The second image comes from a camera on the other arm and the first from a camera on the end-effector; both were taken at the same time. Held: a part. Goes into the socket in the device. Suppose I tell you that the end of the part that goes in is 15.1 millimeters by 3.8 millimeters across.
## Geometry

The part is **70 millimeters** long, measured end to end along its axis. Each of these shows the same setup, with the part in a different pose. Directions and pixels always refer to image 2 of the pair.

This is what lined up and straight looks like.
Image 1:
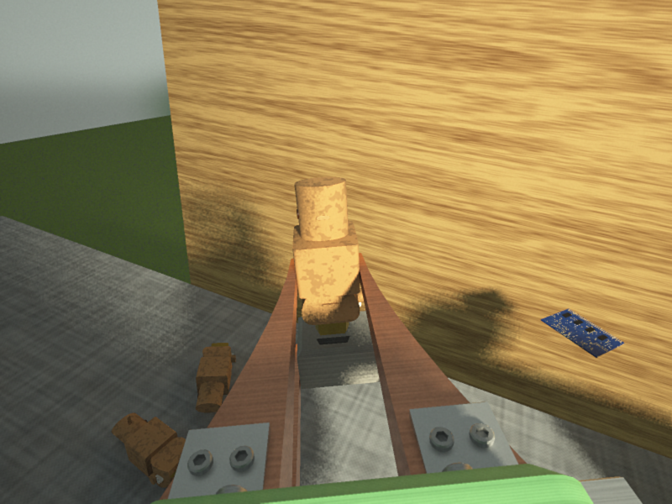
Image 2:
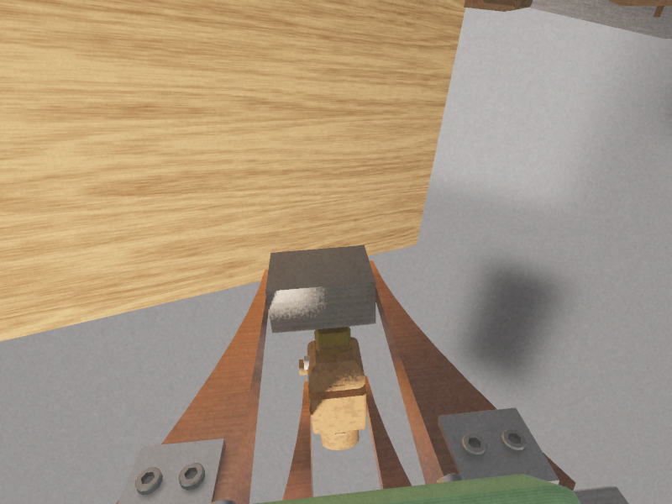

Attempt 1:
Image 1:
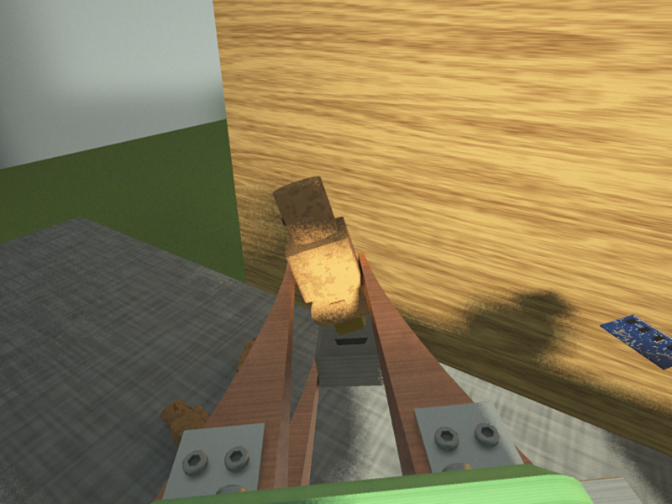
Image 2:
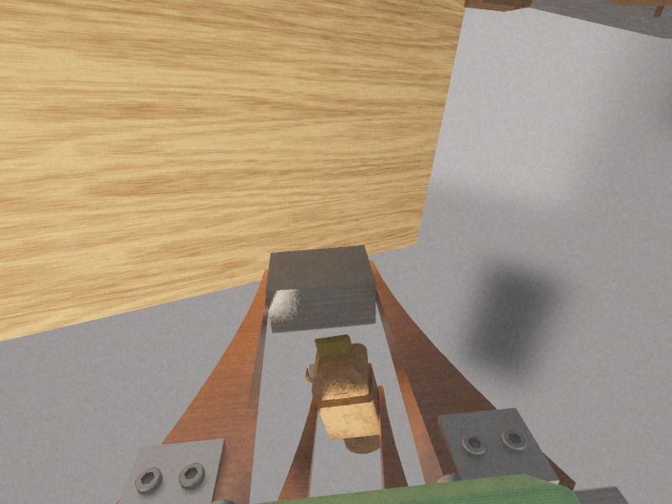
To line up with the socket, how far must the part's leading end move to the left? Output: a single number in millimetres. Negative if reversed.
-1.0
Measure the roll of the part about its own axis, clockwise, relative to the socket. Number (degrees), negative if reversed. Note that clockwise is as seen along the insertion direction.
-7
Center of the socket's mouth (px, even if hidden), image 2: [331, 320]
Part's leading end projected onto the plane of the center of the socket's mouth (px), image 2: [329, 323]
